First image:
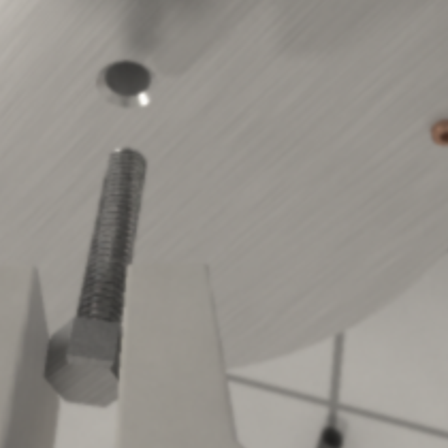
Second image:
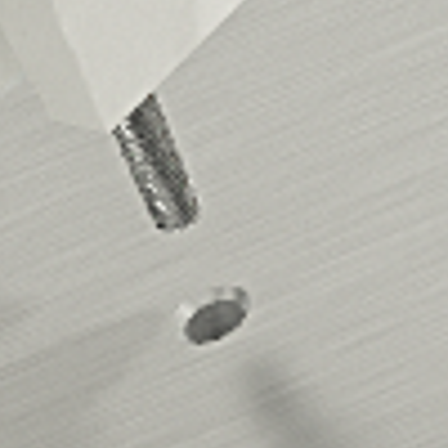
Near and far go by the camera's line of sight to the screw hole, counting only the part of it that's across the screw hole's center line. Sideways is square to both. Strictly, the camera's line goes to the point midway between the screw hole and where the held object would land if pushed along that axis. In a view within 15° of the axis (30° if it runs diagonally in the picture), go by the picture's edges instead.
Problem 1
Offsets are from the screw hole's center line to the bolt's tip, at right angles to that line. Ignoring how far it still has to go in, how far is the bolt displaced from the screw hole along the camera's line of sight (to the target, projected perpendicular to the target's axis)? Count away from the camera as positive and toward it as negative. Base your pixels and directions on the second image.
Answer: +2.0 mm

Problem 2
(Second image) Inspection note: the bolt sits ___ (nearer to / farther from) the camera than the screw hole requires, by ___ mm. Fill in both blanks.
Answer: Farther from, 2.0 mm

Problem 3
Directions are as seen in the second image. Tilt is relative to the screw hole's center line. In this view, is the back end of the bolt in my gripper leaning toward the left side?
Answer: No

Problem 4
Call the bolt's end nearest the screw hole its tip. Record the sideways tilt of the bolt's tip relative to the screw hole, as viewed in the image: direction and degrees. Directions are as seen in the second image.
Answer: Left, 3°

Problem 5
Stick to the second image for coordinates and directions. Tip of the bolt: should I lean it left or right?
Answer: Right.

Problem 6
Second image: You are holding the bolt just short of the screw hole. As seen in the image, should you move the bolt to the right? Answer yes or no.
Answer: No

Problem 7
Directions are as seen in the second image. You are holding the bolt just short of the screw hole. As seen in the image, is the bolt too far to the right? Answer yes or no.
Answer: Yes

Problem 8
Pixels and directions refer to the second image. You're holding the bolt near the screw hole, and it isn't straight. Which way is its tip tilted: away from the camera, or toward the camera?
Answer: away

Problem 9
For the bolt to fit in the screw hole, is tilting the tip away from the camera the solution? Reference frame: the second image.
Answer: No
